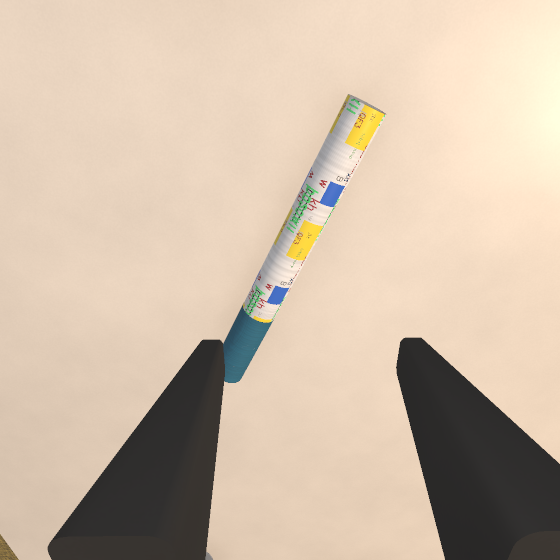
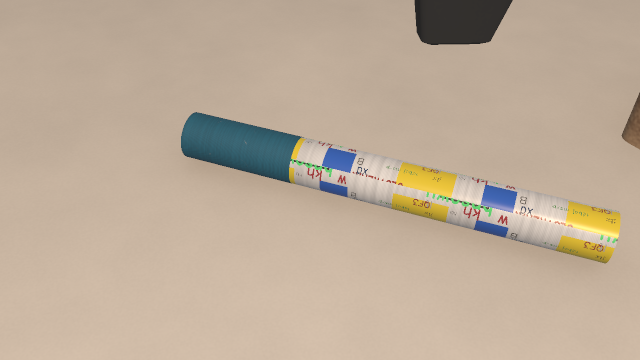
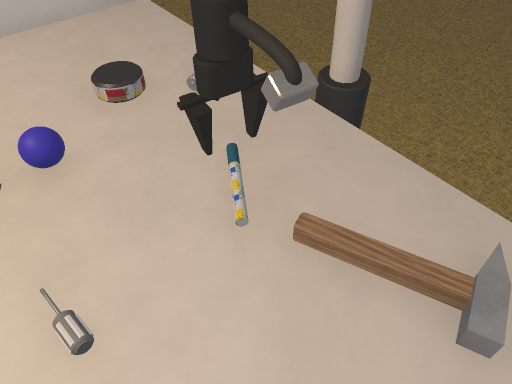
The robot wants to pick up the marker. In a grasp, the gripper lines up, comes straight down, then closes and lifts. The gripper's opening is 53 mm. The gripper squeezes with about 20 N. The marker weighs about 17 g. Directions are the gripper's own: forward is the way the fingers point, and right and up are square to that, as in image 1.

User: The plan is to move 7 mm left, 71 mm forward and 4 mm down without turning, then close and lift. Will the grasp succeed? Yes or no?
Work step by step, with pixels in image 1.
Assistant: Open fingertips: [223, 259] and [343, 258]
Their height above the table: 5 mm
Way in: clear.
The fingers overlap it by 11 mm from their tips.
Width at the pads: 23 mm
Once gripped, the pads press on it head-on.
Weight: about 17 g
Center of mass: [285, 259], 2 mm horizontally from the middle of where it's gripped
The pads can hold that.
Answer: Yes

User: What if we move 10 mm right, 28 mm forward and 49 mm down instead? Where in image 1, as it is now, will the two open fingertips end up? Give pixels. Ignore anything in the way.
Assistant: [261, 405] and [390, 404]

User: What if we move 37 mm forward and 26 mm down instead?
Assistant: [237, 346] and [368, 345]

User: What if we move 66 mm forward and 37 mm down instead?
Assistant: [243, 328] and [355, 327]

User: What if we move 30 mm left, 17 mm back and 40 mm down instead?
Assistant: [131, 491] and [299, 489]
